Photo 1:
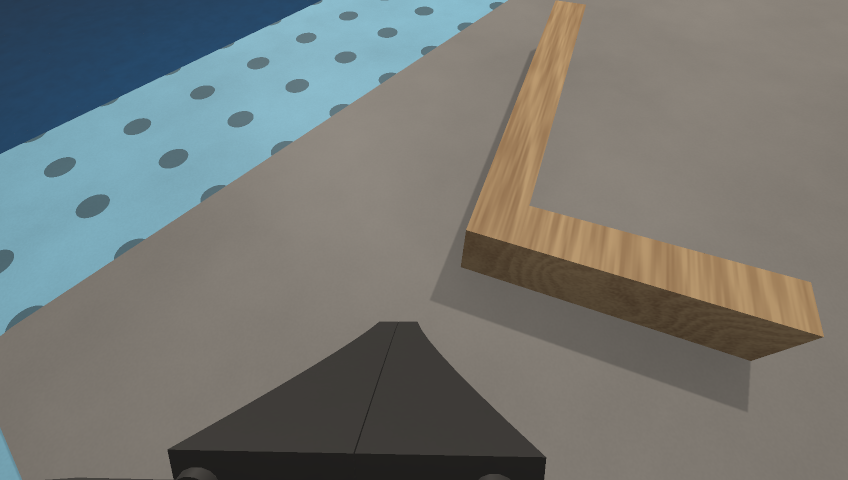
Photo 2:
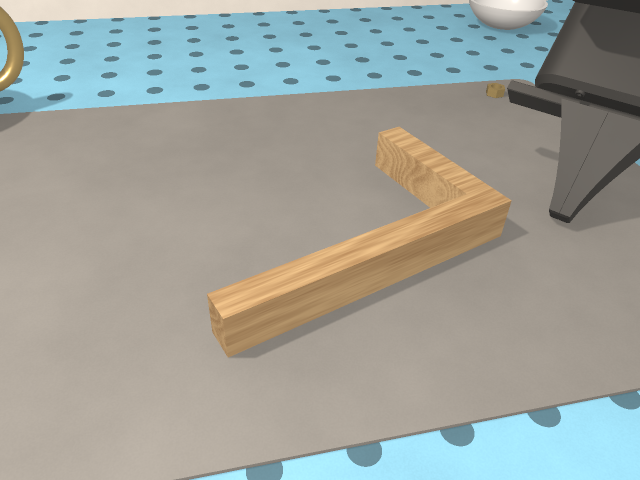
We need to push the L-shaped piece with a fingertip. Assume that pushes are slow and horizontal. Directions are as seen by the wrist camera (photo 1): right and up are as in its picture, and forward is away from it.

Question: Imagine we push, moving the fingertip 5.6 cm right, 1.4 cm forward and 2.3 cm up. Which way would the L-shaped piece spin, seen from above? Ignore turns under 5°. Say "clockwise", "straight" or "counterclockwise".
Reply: counterclockwise
